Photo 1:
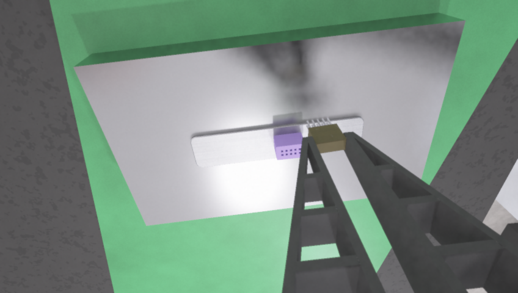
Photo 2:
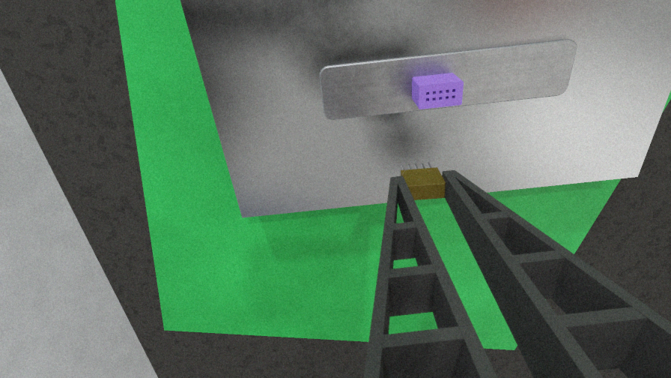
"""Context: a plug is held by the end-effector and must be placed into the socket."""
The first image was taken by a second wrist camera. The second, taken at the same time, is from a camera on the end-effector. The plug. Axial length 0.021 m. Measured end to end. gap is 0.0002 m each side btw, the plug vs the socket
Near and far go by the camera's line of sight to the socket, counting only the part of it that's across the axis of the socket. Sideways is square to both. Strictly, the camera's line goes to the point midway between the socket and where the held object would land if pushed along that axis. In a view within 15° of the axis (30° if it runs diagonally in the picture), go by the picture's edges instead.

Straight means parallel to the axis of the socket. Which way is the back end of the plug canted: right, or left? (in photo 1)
It's canted right.
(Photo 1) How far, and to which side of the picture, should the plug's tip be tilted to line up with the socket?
2° to the right
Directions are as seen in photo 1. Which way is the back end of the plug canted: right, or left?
It's canted right.
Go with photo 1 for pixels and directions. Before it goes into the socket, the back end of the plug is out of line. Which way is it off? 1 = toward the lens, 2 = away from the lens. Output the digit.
2
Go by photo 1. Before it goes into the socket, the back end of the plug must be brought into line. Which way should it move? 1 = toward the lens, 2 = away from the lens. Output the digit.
1
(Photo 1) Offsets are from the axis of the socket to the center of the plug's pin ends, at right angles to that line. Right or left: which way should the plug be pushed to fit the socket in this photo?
It should be pushed to the left.
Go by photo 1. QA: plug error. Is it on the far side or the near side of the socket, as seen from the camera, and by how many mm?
Near side, 19.9 mm
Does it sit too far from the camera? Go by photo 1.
No.
